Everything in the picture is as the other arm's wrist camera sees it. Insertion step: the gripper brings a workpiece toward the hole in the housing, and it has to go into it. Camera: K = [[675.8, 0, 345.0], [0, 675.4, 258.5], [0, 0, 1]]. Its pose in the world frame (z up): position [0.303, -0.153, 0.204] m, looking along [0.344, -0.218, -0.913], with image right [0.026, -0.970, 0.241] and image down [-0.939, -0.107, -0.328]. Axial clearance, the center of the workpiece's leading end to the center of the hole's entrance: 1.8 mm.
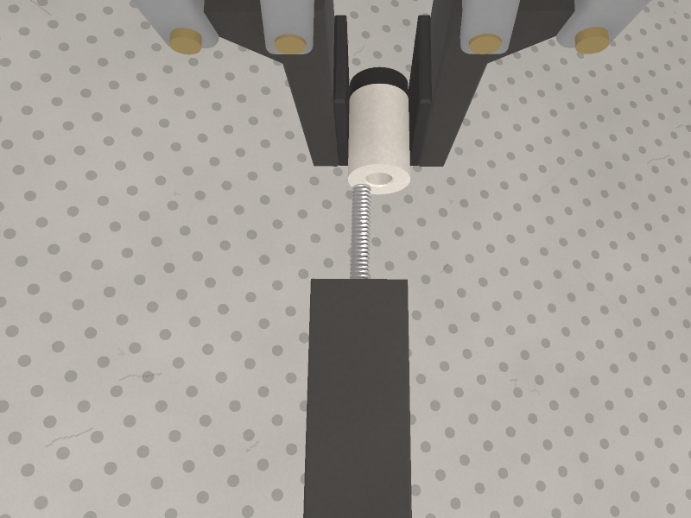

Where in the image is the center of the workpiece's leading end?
x=361, y=187
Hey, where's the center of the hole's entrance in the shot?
x=379, y=179
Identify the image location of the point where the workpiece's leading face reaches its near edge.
x=361, y=183
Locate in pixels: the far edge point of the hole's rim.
x=378, y=186
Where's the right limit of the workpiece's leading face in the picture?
x=370, y=187
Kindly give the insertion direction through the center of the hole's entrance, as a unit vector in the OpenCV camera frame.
[0.02, -0.92, 0.38]
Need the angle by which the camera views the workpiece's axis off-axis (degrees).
65.2
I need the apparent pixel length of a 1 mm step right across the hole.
4.7
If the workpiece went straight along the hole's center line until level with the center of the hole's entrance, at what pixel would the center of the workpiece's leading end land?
x=361, y=179
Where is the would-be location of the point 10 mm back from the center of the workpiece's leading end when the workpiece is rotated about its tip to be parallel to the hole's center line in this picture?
x=361, y=230
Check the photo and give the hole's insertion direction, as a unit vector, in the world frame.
[1.00, 0.00, -0.04]
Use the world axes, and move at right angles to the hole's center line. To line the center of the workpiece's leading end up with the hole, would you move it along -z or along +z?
+z
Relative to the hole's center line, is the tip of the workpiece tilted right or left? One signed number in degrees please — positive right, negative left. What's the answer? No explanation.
+1.0
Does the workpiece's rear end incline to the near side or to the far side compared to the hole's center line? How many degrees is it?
3.6 degrees to the far side
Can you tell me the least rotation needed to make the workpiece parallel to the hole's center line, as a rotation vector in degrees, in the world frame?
[0, 4, 0]
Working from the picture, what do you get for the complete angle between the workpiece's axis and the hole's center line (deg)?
3.7
